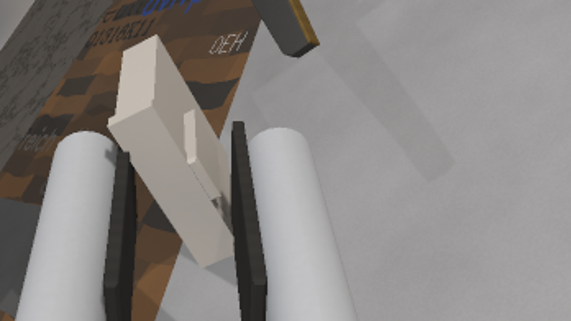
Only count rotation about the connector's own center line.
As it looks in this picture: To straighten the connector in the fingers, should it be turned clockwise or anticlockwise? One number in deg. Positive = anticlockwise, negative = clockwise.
-27.2

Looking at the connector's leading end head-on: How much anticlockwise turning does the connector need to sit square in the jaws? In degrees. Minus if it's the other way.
27.2

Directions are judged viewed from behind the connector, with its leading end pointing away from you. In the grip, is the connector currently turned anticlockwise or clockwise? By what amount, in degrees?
Anticlockwise, 27.2°
